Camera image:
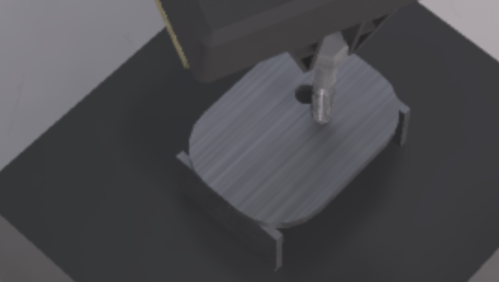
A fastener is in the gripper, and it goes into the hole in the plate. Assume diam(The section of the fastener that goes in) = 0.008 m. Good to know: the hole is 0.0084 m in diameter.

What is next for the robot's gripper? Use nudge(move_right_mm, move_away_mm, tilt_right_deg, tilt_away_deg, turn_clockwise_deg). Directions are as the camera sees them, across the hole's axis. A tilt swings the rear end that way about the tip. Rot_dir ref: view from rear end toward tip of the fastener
nudge(-5.8, 9.8, 0, 0, 0)
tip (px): (321,113)
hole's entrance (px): (306,94)
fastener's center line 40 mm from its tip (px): (326,53)
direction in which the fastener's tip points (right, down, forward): [-0.03, 0.57, 0.82]
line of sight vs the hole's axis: 31 degrees
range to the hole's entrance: 63.8 cm
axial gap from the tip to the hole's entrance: 4 mm
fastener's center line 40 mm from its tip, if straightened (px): (325,53)
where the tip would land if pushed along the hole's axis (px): (321,118)
